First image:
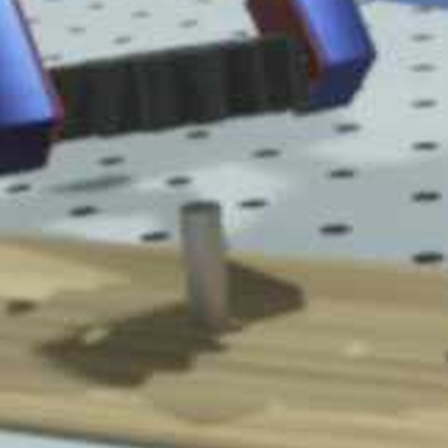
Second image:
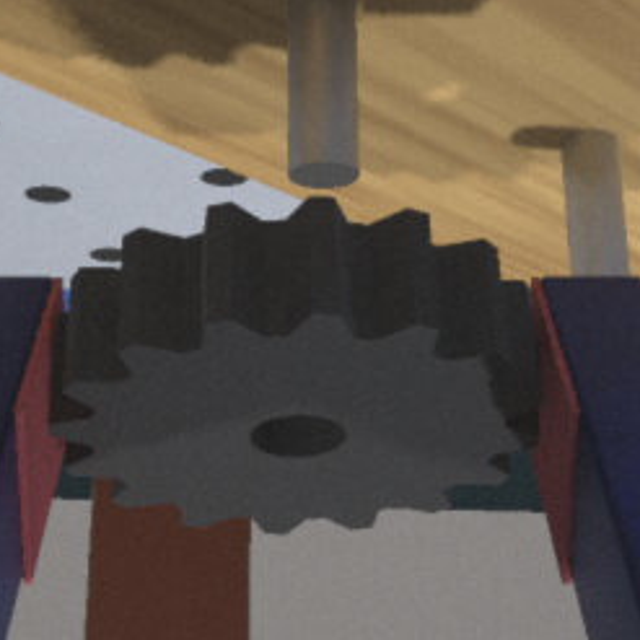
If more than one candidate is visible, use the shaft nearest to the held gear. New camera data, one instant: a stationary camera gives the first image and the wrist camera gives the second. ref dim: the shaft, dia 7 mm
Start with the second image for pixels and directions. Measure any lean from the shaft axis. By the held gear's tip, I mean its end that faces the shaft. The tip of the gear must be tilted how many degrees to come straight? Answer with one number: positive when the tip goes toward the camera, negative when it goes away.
+11°
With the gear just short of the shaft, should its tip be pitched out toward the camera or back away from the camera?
Out toward the camera
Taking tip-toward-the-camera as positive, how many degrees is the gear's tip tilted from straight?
-11 degrees
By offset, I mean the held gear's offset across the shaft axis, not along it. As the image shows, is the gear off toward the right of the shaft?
No
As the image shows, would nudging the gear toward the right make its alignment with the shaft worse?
No
